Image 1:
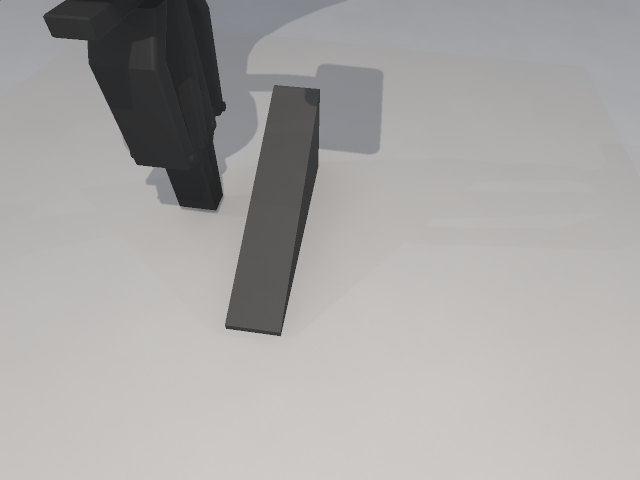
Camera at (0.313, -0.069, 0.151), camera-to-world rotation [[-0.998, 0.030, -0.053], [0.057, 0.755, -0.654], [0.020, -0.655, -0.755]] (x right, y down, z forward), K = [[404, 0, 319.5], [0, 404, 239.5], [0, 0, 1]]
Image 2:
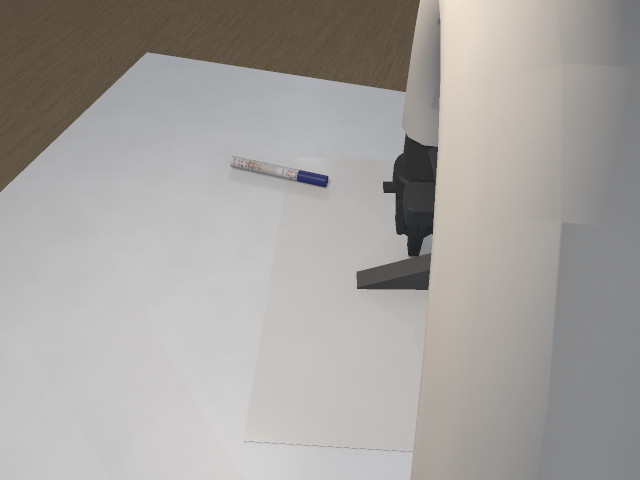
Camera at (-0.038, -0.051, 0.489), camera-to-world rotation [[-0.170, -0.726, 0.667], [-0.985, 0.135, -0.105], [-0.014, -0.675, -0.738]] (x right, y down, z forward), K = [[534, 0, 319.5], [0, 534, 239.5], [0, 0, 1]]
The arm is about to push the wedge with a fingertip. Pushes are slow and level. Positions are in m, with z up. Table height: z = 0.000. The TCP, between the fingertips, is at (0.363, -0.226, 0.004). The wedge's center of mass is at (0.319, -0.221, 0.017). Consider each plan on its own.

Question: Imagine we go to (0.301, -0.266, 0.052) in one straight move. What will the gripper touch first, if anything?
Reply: The wedge

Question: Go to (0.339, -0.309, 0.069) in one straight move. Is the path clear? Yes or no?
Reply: Yes

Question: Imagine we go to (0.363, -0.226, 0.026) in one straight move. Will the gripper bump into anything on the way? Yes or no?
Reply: No

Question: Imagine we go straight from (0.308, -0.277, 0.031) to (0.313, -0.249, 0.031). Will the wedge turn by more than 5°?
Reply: No.

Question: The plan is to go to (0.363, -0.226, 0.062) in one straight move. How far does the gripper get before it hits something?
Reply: All the way

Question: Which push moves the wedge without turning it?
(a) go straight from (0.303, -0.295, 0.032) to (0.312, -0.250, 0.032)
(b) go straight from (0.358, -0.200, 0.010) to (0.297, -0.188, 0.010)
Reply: (a)

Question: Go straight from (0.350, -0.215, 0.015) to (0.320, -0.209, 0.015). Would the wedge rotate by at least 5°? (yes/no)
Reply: yes

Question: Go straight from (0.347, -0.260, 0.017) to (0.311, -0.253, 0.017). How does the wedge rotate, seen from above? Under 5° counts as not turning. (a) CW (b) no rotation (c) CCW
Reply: a
